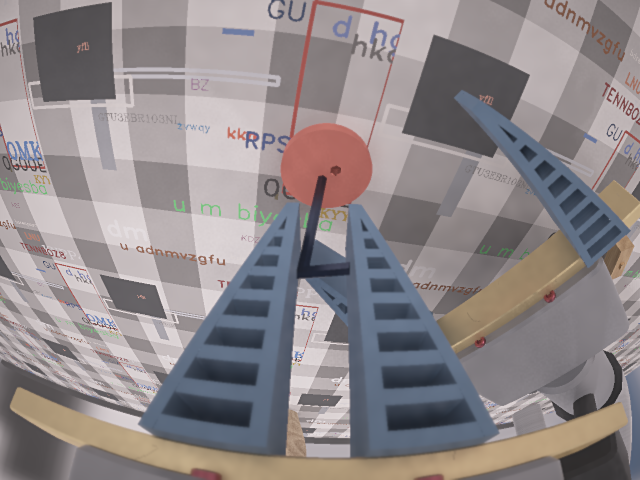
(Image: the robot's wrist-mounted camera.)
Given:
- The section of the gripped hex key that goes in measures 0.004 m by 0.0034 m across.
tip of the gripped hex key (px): x=322, y=178
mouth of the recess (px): x=335, y=170
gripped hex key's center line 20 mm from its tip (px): x=313, y=217
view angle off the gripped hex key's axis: 41°
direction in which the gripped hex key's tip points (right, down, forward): [0.14, -0.77, 0.62]
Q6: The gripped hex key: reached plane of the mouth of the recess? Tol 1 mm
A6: yes
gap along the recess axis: 0.5 mm
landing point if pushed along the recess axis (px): x=322, y=177
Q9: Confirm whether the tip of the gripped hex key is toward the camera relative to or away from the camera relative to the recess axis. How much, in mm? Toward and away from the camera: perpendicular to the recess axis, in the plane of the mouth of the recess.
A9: away, 2.9 mm
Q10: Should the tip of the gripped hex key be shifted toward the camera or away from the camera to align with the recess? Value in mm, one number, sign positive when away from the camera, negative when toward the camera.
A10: -2.9
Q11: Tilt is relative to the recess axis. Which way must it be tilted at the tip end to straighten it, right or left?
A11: left
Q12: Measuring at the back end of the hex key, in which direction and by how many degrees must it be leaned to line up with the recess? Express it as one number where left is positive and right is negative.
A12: -8°
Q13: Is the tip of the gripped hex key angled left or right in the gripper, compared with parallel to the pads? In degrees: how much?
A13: right, 7°
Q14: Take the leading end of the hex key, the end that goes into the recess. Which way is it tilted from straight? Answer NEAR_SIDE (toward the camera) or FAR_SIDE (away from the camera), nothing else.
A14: NEAR_SIDE
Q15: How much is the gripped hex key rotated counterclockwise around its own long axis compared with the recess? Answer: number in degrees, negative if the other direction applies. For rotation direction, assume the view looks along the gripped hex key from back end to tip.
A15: -7
